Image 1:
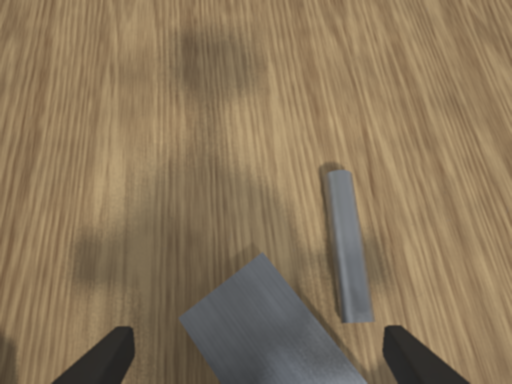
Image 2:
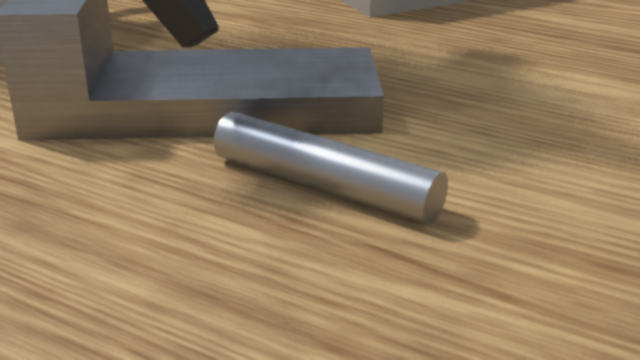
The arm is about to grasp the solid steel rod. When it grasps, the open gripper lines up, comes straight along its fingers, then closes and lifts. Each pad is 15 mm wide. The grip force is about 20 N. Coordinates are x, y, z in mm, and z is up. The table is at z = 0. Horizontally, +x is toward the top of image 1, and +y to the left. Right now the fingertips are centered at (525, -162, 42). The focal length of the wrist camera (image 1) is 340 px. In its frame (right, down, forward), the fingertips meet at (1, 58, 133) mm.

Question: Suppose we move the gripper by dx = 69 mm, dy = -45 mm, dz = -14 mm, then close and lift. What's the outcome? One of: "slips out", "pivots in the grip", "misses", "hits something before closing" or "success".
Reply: misses
